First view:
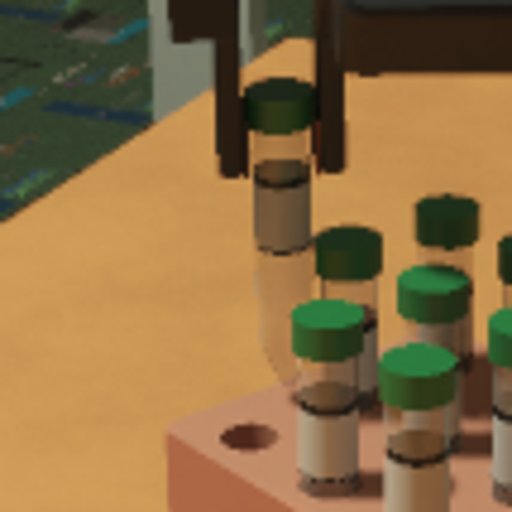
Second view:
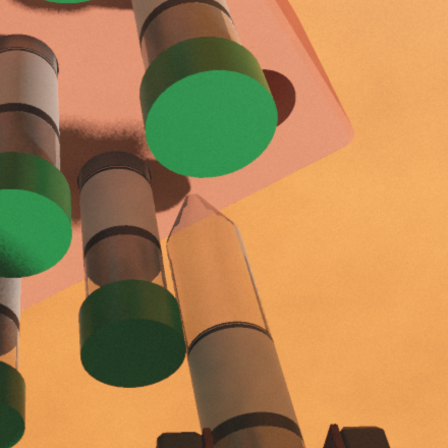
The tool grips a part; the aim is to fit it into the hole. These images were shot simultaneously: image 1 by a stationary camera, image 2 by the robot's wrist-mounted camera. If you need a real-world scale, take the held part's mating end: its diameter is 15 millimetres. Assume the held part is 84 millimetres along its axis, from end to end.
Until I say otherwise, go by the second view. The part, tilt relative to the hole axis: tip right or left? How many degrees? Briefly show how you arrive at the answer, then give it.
Tip at (193, 200)
50 mm back along its center line: (240, 391)
If it were straight, that would be at (235, 396)
The difference has a component of 5.9 px right
At about 6.08 px/mm, that's 5.9 / 6.08 = 1.0 mm
Its back end leans asin(1.0 / 50) = 1° that way, so its tip points left
Answer: 1 deg left
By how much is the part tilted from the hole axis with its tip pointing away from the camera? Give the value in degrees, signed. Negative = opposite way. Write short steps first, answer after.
Tip at (193, 200)
50 mm back along its center line: (240, 391)
If it were straight, that would be at (235, 396)
The difference has a component of 4.5 px closer to the camera
At about 3.74 px/mm, that's 4.5 / 3.74 = 1.2 mm
Its back end leans asin(1.2 / 50) = 1° that way, so its tip points farther from the camera
Answer: 1
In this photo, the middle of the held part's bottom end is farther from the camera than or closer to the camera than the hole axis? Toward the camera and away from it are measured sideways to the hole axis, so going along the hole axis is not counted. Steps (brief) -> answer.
The second view: tip at (193, 200), hole at (256, 102)
The first view: tip at (288, 385), hole at (249, 437)
Let g be the gap along the axis, d the offset away from the second view's camera, and s the offset to the right in the second view
s ≈ -17.8 mm
In the second view it looks 15.1 mm out along the axis: 0.59 g + 0.8 d + 0.07 s = 15.1
In the first view it looks 13.6 mm out along the axis: 0.89 g + 0.43 d - 0.15 s = 13.6
Solving: g = 3.7 mm, d = 17.7 mm
Answer: farther
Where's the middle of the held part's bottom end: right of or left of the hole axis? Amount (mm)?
17.8 mm left
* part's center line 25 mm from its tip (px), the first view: (285, 300)
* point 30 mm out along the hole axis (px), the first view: (246, 332)
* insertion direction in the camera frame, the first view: [0.02, 0.91, 0.41]
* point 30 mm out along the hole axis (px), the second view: (291, 200)
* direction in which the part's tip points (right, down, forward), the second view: [-0.04, -0.58, 0.81]
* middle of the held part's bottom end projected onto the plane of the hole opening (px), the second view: (190, 189)
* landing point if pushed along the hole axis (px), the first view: (288, 398)
